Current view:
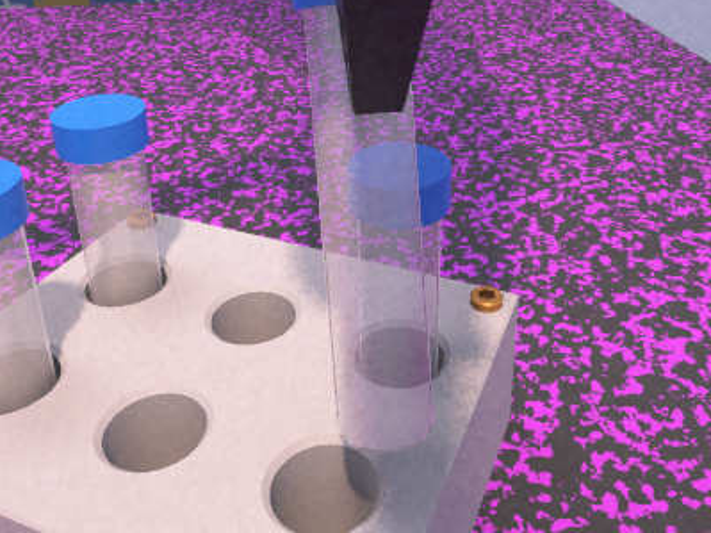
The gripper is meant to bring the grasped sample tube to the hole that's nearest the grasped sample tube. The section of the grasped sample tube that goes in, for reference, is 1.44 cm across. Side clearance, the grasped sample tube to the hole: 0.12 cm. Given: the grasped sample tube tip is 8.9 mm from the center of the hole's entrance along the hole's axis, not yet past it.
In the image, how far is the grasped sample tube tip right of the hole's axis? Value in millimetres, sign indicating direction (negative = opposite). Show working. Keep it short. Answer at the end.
Lower end at (386, 429), hole at (325, 482)
Gap along the axis ≈ 8.9 mm
Pushed straight in, it lands at (386, 473)
Its miss has a component of 61.7 px right
Scale that way ≈ 6.59 px/mm
Offset = 61.7 / 6.59 = 9.4 mm
Final answer: 9.4
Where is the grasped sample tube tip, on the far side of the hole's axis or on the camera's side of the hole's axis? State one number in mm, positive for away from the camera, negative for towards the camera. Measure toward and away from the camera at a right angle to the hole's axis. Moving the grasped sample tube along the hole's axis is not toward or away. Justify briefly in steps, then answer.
Lower end at (386, 429), hole at (325, 482)
Gap along the axis ≈ 8.9 mm
Pushed straight in, it lands at (386, 473)
Its miss has a component of 5.6 px away from the camera
Scale that way ≈ 5.47 px/mm
Offset = 5.6 / 5.47 = 1.0 mm
Final answer: 1.0
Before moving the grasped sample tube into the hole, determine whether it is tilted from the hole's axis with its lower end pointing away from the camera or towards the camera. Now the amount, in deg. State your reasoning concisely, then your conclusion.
Lower end at (386, 429)
30 mm back along its center line: (371, 231)
If it were straight, that would be at (384, 258)
The difference has a component of 36.6 px away from the camera
At about 4.0 px/mm, that's 36.6 / 4.0 = 9.2 mm
Its upper end leans asin(9.2 / 30) = 18° that way, so its lower end points towards the camera
Final answer: Towards, 18°
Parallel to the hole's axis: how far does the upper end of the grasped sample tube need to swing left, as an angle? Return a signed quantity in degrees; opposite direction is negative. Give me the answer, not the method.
-3
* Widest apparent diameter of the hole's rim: 112 px
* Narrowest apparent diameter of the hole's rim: 92 px
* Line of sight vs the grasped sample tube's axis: 62°
